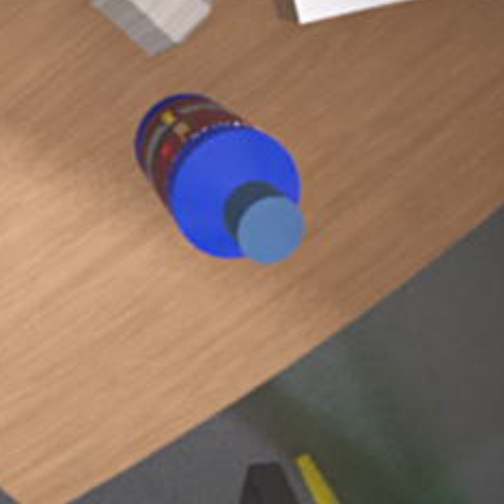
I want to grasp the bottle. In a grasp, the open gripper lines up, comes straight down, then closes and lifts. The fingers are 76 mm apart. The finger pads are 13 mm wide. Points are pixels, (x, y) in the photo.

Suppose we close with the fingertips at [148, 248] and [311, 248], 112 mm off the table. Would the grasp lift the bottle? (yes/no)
no
